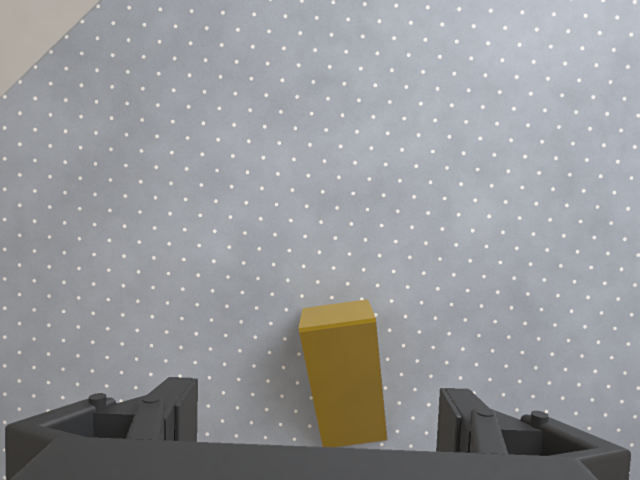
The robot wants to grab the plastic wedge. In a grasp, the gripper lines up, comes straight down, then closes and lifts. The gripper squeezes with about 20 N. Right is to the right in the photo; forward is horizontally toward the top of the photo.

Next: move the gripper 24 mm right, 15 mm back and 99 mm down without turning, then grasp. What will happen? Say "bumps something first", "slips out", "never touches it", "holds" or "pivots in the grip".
holds

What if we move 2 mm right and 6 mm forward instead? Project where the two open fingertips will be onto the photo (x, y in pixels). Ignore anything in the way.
(202, 392) and (443, 402)

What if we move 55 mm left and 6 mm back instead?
(34, 427) and (271, 437)
